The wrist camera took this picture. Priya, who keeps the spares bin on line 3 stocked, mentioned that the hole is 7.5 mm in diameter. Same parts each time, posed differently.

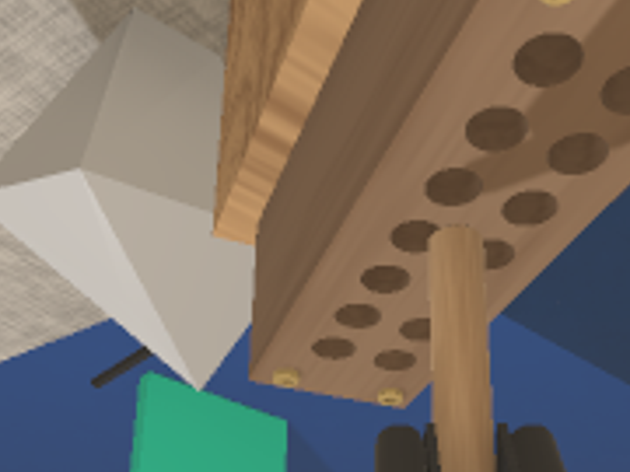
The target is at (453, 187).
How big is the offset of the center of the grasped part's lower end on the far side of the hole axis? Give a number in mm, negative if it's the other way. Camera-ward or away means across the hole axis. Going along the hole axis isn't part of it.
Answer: 0.0
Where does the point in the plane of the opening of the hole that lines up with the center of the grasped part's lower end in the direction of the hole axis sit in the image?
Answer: (453, 187)

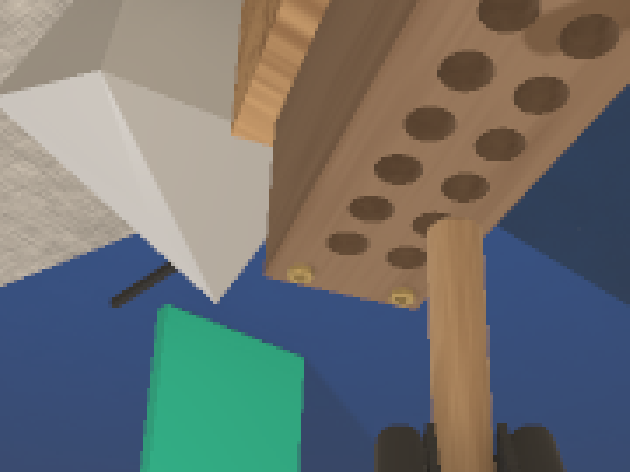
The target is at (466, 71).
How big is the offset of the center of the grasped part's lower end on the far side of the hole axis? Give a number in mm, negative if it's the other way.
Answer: 0.1
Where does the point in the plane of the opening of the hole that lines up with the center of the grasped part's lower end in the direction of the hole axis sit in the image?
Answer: (454, 72)

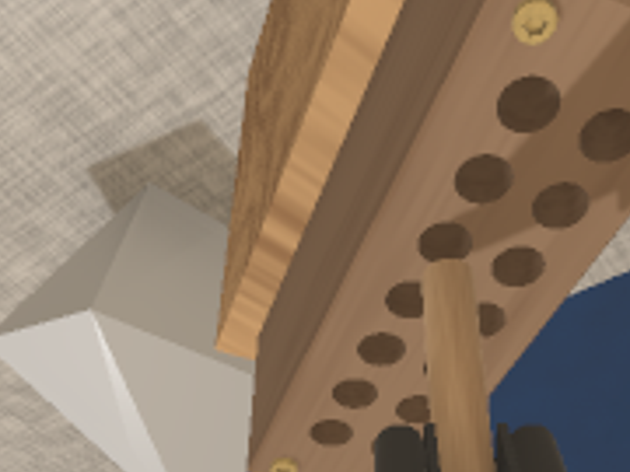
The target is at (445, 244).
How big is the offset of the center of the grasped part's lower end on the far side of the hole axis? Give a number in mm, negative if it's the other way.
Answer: 0.0
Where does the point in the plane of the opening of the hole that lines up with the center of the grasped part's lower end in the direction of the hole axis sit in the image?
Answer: (445, 244)

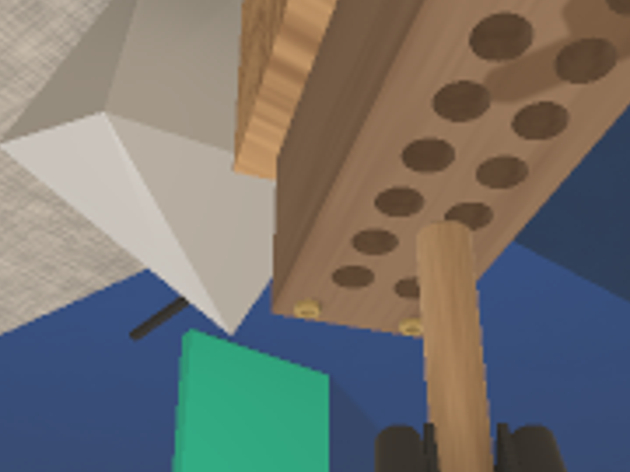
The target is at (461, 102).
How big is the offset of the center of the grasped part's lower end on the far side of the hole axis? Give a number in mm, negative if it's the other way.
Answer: 2.1
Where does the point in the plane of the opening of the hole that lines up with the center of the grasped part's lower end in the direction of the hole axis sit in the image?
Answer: (439, 115)

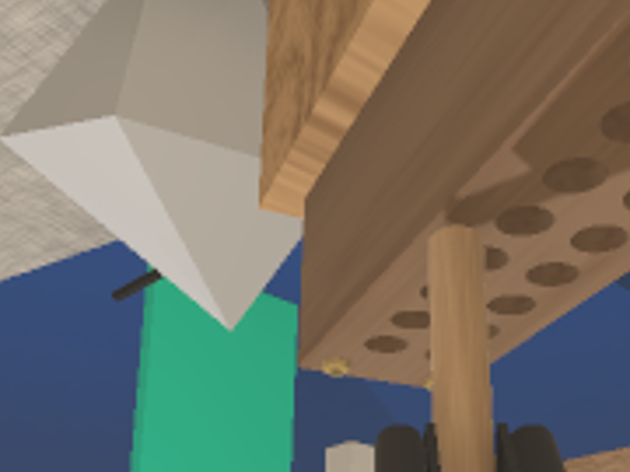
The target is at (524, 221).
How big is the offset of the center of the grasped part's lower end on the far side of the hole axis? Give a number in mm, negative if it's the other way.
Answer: -1.7
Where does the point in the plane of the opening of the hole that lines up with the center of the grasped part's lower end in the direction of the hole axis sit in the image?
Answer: (455, 217)

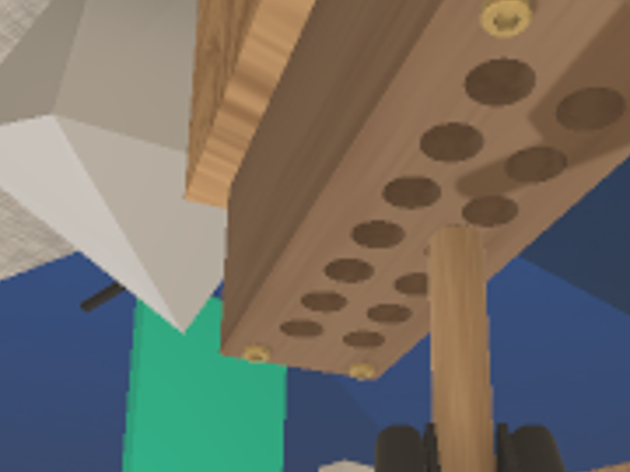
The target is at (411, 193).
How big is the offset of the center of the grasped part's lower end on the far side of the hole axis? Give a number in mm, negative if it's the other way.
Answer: 0.5
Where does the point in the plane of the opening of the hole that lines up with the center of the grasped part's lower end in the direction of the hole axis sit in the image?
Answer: (454, 194)
